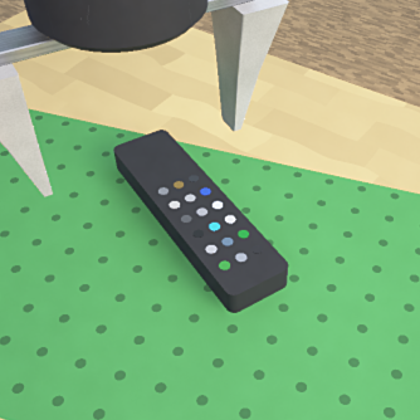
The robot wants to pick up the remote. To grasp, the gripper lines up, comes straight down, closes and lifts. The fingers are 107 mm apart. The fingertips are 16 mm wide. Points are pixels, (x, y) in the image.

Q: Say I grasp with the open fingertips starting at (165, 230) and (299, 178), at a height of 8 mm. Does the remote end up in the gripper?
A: Yes
